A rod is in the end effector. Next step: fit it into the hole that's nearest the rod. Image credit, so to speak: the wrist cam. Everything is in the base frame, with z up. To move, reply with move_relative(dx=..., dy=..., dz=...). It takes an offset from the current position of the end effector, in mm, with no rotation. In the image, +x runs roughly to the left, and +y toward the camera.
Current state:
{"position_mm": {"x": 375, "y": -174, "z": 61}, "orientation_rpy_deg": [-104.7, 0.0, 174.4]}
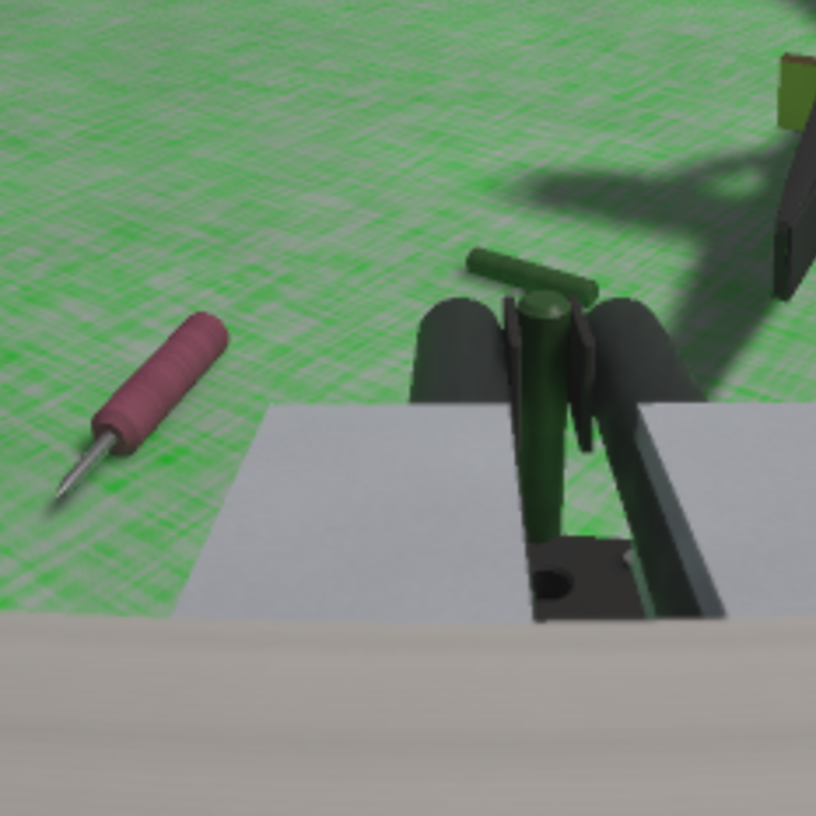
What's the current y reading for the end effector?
-174 mm
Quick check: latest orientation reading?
[-104.7, 0.0, 174.4]
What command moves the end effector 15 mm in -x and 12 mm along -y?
move_relative(dx=-15, dy=-12, dz=0)
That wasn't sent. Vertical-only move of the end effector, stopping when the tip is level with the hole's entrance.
move_relative(dx=0, dy=0, dz=-8)
